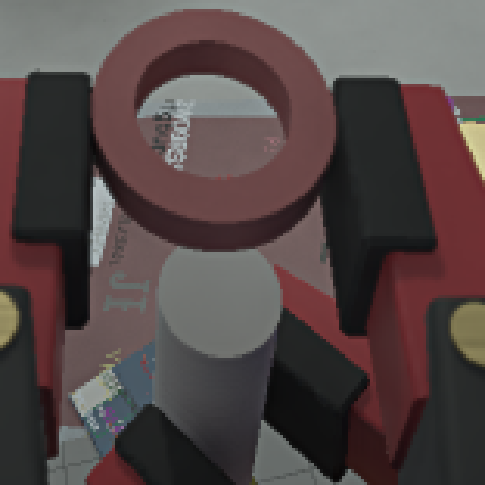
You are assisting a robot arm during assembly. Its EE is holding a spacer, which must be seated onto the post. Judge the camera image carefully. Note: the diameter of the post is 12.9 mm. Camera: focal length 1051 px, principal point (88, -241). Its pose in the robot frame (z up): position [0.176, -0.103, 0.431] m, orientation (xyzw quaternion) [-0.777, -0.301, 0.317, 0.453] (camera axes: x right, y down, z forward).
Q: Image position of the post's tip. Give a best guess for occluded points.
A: (219, 292)
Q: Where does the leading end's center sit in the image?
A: (209, 138)
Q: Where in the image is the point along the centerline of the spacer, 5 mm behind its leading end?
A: (212, 108)
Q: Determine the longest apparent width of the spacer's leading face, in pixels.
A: 238
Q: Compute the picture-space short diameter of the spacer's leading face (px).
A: 208
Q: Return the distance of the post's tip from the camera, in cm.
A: 12.4 cm
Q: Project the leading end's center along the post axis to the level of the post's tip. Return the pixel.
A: (200, 244)
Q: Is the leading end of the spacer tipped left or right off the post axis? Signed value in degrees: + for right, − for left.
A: -1
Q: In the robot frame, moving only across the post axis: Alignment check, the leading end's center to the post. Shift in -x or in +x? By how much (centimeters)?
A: 0.48 cm +x
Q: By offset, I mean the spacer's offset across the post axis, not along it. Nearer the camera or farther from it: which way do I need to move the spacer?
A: Nearer the camera.
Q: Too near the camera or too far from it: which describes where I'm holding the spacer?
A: Too far from it.
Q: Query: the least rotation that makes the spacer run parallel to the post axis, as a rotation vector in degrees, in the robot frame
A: [-1, -2, 0]
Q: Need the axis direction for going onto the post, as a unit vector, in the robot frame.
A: [-0.29, -0.01, -0.96]
